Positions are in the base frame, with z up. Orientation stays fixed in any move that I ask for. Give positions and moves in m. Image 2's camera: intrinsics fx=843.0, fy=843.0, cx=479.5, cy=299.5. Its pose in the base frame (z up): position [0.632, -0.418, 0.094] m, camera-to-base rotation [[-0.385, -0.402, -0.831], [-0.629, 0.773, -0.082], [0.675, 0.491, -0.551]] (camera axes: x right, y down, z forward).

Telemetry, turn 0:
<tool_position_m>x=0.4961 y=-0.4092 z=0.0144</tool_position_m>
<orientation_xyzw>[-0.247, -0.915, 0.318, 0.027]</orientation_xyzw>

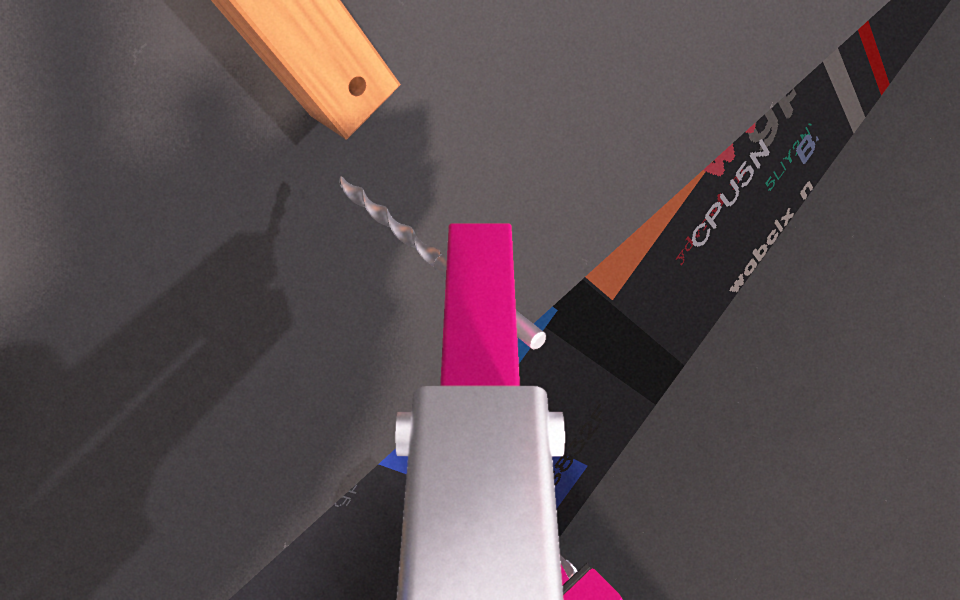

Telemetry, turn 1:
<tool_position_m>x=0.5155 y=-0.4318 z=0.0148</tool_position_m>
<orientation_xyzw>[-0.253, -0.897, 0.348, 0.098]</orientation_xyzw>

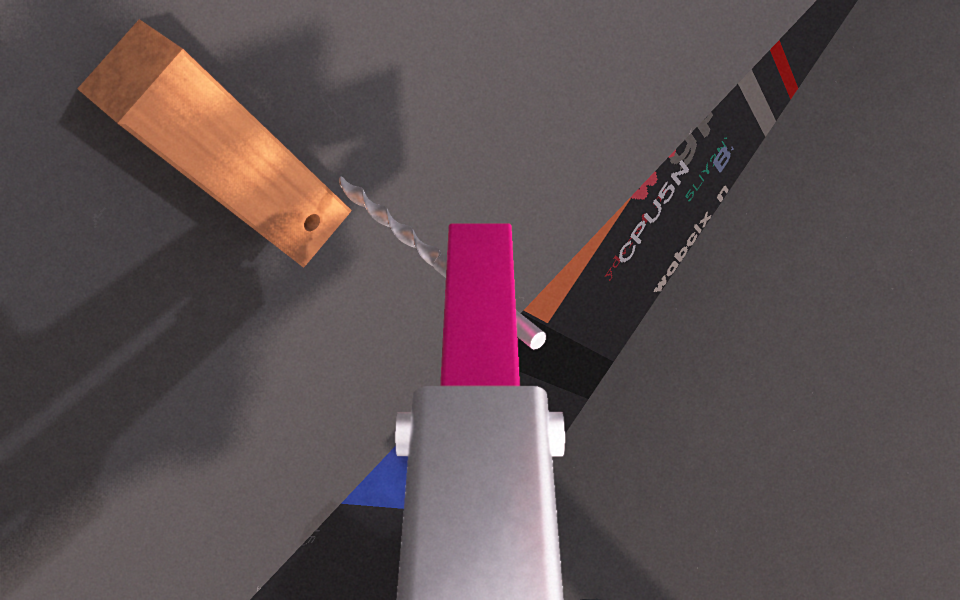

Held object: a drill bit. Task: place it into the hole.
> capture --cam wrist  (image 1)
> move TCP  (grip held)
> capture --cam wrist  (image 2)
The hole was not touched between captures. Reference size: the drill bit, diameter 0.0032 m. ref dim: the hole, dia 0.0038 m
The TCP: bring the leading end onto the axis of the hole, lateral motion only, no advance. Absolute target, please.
x=0.5135 y=-0.4222 z=0.0148
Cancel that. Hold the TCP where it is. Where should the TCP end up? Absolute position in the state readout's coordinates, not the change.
x=0.5155 y=-0.4318 z=0.0148
